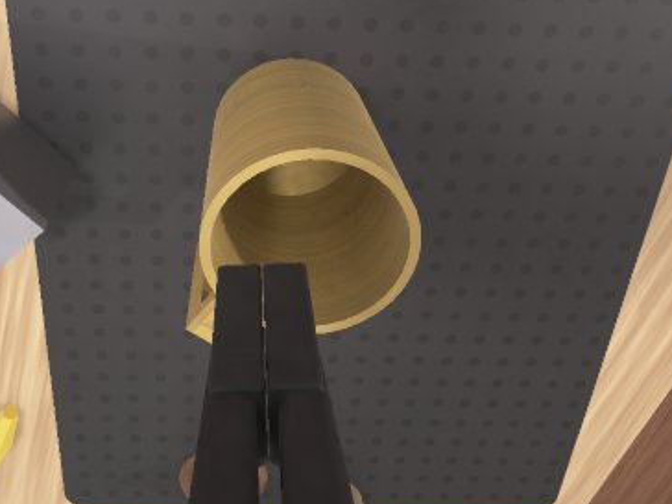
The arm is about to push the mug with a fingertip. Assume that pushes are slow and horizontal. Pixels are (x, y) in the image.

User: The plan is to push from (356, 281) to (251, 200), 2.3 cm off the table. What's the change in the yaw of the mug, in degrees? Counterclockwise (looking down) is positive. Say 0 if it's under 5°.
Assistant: -27
